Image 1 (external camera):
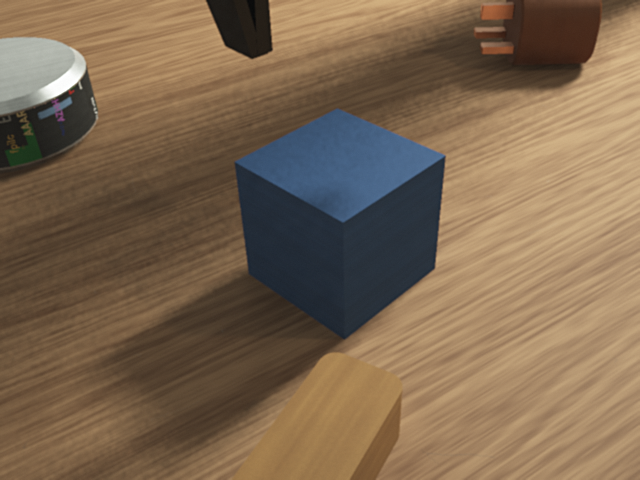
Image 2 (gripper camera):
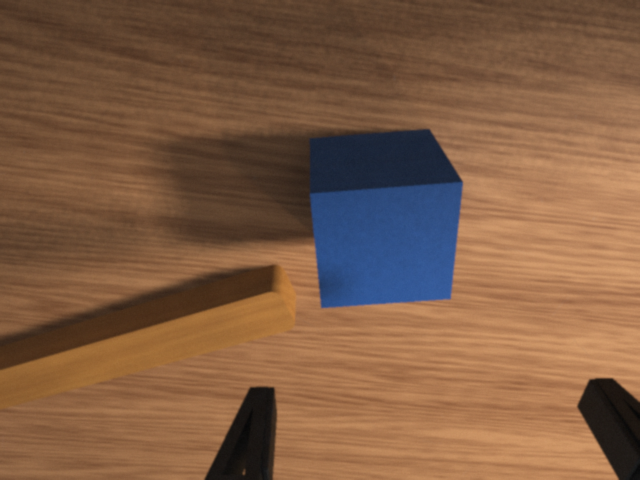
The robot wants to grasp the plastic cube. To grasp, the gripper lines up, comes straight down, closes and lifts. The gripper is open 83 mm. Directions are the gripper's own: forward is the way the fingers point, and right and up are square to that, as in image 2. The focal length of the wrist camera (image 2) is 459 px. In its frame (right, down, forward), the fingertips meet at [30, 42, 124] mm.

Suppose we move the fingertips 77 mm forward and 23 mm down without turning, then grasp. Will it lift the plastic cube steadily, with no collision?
No

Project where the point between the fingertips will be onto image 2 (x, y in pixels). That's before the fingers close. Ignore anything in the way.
[385, 283]

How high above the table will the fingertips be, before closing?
27 mm

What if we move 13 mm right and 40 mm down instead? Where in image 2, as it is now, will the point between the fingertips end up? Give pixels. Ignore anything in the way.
[455, 476]

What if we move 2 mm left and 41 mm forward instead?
[396, 296]

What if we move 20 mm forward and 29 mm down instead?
[405, 402]

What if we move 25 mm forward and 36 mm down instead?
[402, 404]

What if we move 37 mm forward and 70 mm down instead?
[390, 431]

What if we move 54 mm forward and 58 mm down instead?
[386, 378]

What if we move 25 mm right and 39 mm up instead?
[561, 279]

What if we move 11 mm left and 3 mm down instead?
[389, 404]
